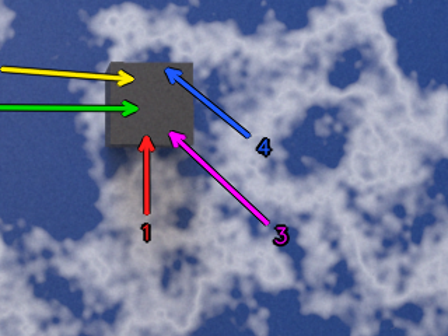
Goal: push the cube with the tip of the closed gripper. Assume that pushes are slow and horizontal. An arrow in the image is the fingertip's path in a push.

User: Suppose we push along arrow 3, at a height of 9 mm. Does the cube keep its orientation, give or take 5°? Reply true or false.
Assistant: true
